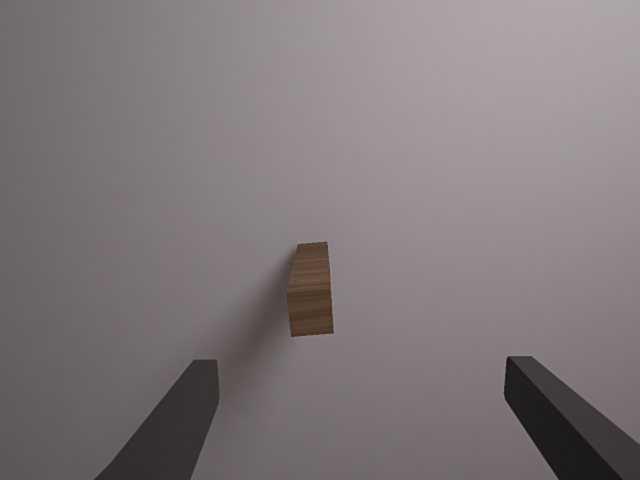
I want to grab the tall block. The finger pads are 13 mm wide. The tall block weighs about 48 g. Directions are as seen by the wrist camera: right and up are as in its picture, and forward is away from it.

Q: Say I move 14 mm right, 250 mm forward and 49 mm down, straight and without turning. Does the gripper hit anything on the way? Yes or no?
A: No
